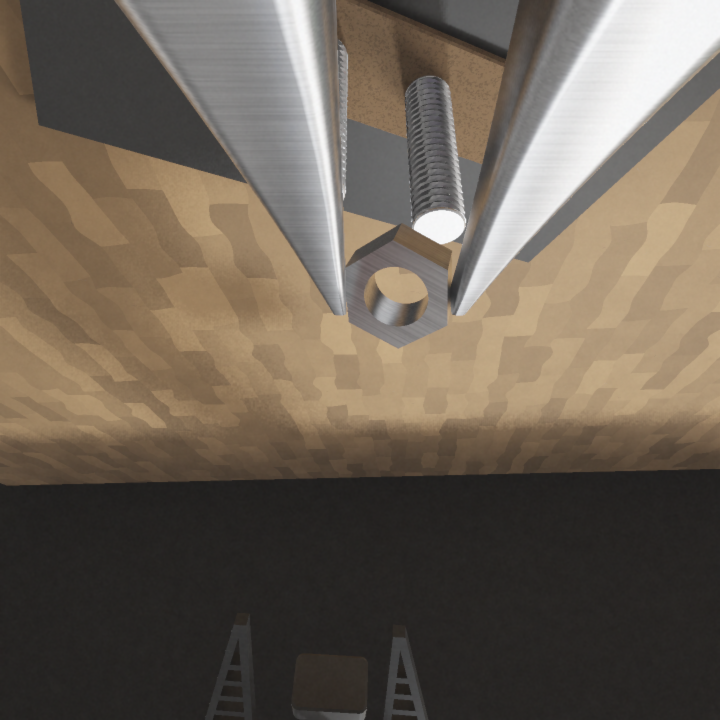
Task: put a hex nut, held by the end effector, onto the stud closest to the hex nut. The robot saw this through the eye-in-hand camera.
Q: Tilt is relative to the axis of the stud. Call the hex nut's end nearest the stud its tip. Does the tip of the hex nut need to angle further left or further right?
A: Further left
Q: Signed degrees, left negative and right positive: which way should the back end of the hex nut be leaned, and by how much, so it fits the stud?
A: +9°
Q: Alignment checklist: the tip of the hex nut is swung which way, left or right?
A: right
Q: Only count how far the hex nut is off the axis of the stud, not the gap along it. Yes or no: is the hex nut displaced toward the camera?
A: Yes
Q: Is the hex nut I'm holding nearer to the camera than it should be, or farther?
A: It's nearer than it should be.
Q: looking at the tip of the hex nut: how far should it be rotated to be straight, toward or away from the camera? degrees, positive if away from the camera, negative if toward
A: -32°
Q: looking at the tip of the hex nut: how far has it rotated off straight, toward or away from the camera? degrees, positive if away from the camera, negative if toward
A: +32°
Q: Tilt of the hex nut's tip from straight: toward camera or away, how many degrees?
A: Away, 32°
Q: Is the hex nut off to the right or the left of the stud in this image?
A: The left
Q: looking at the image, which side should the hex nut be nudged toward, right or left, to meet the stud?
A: right
